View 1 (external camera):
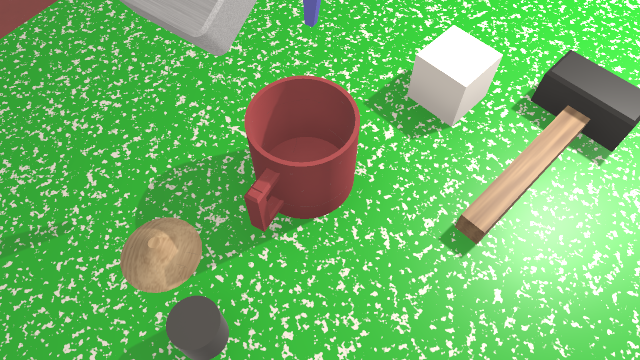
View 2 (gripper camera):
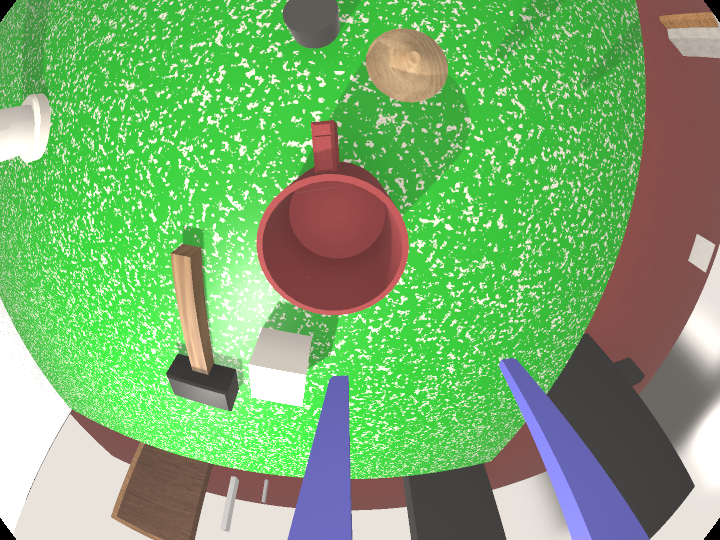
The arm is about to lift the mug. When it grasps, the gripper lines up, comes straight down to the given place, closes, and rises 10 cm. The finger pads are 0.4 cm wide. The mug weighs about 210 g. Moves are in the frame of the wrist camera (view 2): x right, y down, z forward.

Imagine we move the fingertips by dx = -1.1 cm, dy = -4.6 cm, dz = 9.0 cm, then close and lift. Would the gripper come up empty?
No

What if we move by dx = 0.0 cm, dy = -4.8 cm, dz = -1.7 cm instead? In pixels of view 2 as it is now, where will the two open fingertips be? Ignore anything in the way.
(345, 242) and (529, 240)
